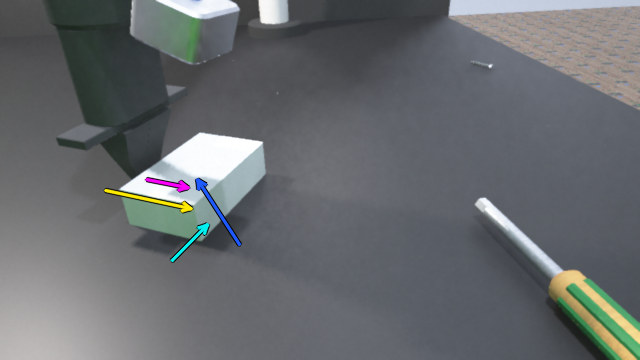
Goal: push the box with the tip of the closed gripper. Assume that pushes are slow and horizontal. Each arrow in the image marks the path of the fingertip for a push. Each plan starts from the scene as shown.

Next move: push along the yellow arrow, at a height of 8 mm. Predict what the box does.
It slides, and turns counterclockwise by about 30° (seen from above).

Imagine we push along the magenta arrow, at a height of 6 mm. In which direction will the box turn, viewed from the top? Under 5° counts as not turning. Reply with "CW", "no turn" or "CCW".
no turn
